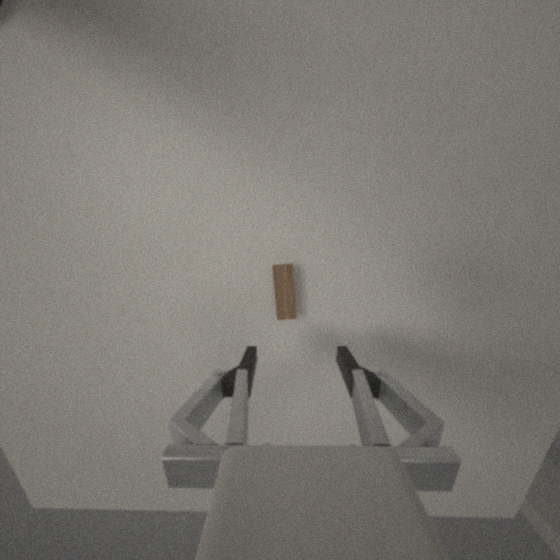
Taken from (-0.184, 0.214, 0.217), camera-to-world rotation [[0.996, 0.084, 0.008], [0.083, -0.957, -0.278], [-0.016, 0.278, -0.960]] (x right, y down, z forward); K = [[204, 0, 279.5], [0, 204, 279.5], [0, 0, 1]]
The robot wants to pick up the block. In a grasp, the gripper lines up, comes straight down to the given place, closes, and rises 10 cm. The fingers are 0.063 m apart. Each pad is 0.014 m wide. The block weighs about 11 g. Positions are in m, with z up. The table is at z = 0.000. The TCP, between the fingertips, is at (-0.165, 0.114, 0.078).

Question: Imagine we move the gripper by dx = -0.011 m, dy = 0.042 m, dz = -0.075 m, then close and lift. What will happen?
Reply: It's held firmly, and lifts cleanly.

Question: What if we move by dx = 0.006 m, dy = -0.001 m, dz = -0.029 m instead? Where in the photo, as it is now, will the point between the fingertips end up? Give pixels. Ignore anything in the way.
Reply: (301, 335)

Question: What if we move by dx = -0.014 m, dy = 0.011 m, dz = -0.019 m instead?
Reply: (280, 327)

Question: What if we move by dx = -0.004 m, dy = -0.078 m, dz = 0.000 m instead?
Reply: (282, 427)

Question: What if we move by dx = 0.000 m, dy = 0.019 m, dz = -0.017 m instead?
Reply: (297, 321)

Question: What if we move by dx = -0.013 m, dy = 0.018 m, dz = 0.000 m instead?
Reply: (282, 331)

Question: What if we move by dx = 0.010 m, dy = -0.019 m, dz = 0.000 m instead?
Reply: (306, 374)

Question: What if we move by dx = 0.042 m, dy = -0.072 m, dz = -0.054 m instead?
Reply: (323, 380)

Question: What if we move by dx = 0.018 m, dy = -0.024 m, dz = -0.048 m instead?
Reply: (308, 346)
